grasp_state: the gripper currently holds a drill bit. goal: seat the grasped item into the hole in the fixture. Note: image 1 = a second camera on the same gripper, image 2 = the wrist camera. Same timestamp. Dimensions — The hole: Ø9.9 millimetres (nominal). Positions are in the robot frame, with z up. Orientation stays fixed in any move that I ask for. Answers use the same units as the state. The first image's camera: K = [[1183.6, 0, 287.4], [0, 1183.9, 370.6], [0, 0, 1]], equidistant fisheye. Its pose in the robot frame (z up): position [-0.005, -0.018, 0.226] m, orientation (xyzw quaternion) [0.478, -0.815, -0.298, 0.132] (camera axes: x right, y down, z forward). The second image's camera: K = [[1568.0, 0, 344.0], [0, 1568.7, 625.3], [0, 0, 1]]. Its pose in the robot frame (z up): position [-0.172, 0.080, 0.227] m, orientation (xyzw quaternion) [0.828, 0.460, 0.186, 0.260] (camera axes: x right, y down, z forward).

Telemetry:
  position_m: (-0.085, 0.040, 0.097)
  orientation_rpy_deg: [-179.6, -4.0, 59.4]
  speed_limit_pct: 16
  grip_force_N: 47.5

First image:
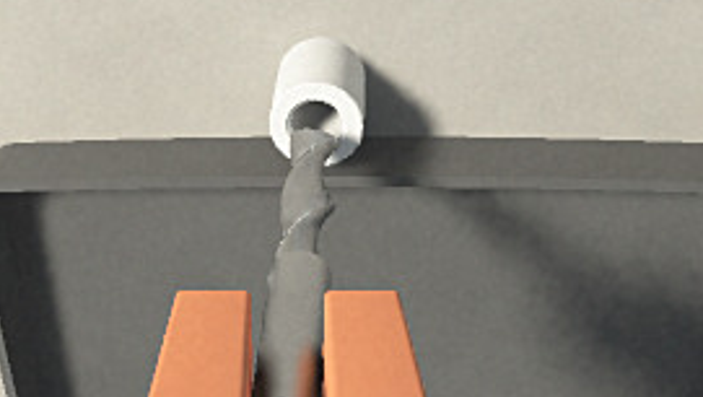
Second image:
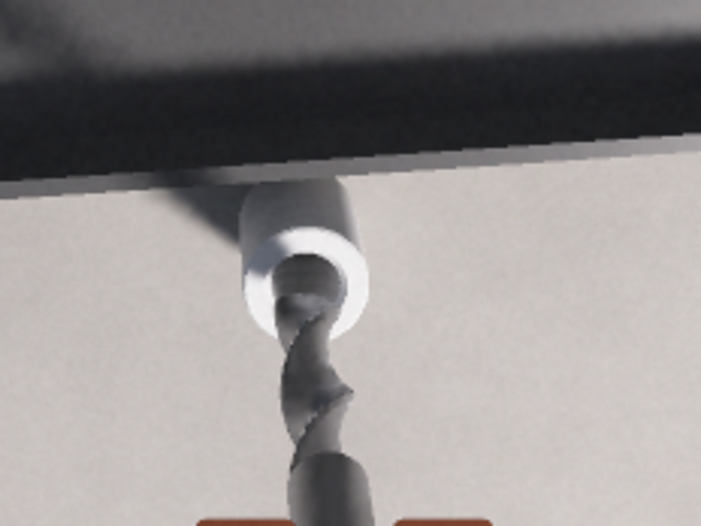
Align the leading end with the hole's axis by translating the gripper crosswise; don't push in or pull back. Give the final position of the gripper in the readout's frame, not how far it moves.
(-0.085, 0.040, 0.097)
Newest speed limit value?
16%
